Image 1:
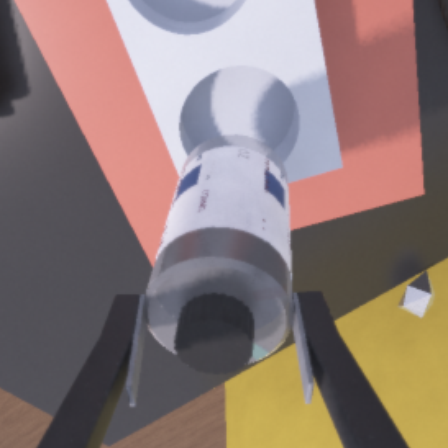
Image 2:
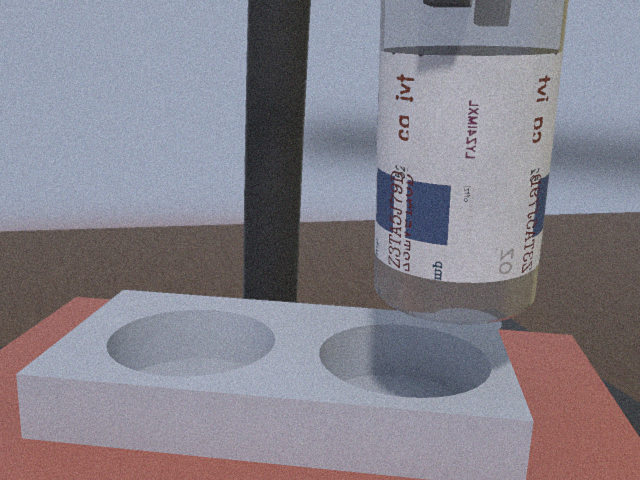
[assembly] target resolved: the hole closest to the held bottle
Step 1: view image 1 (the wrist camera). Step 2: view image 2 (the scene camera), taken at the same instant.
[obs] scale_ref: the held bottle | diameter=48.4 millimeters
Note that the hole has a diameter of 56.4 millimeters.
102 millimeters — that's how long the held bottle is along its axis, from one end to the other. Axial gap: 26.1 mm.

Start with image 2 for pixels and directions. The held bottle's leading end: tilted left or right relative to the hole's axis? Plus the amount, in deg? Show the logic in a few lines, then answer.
Leading end at (452,292)
50 mm back along its center line: (463,130)
If it were straight, that would be at (467,128)
The difference has a component of 4.5 px left
At about 3.57 px/mm, that's 4.5 / 3.57 = 1.3 mm
Its rear end leans asin(1.3 / 50) = 1° that way, so its leading end points right
Answer: right, 1°
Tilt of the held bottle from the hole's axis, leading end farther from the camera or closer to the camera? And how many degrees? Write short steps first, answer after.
If it were straight, the held bottle would be seen about 72° from end-on
It's seen about 67° from end-on
Its rear end leans 72 - 67 = 5° closer to the camera, so its leading end points farther from the camera
Answer: farther, 5°
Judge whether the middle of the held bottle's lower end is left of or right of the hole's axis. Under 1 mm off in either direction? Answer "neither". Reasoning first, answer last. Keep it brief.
Leading end at (452,292), hole at (404,356)
Gap along the axis ≈ 26.1 mm
Pushed straight in, it lands at (445,369)
Its miss has a component of 42.1 px right
Scale that way ≈ 3.12 px/mm
Offset = 42.1 / 3.12 = 13.5 mm
Answer: right
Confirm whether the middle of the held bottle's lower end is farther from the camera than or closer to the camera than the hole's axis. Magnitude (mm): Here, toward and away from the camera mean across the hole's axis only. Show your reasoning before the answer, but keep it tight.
Image 2: leading end at (452,292), hole at (404,356)
Image 1: leading end at (233,184), hole at (239,128)
Let g be the gap along the axis, d the offset away from image 2's camera, and s the offset to the right in image 2
s ≈ 13.5 mm
In image 2 it looks 20.9 mm out along the axis: 0.91 g + 0.41 d - 0.01 s = 20.9
In image 1 it looks -4.8 mm across the axis (right is positive): 0.99 d + 0.12 s = -4.8
Solving: g = 26.0 mm, d = -6.5 mm
Answer: closer, 6.5 mm
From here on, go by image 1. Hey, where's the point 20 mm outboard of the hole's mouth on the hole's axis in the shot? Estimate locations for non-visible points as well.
(241,147)
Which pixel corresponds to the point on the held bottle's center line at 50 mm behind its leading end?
(225,249)
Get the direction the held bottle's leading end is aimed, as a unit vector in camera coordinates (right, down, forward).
[0.09, -0.67, 0.74]
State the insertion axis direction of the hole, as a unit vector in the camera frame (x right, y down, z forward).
[0.00, -0.67, 0.74]
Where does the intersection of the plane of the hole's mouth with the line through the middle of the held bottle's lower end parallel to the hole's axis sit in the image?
(232,158)
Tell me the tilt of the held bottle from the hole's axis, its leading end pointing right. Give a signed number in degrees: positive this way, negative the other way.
5
